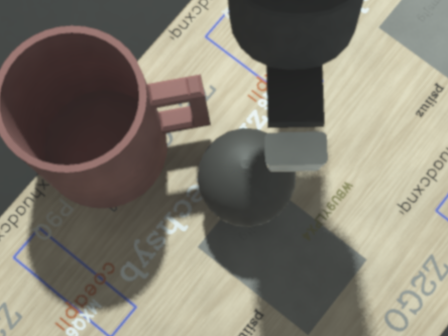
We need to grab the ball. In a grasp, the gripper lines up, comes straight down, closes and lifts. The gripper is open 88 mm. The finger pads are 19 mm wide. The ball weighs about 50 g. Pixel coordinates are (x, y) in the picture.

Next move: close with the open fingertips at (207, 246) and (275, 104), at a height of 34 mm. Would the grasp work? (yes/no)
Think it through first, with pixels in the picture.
Way in: clear.
The fingers overlap it by 21 mm from their tips.
Width at the pads: 52 mm
Once gripped, the pads press on it about 10° from head-on.
Weight: about 50 g
Center of mass: (246, 177), 2 mm horizontally from the middle of where it's gripped
The pads can hold that.
Answer: yes
